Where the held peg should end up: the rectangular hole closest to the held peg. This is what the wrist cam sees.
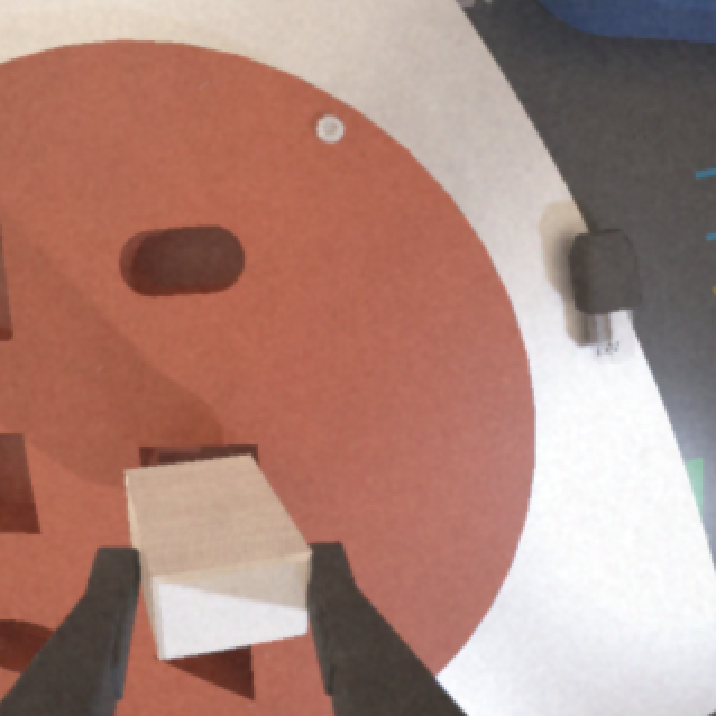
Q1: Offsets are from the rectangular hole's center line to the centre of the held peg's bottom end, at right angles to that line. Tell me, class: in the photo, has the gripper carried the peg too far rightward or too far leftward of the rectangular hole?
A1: It has carried it too far leftward.

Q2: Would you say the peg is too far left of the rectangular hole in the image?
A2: Yes

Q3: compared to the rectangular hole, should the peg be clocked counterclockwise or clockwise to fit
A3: counterclockwise

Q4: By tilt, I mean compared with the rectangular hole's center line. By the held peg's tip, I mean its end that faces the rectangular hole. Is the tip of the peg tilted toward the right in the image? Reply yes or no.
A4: no
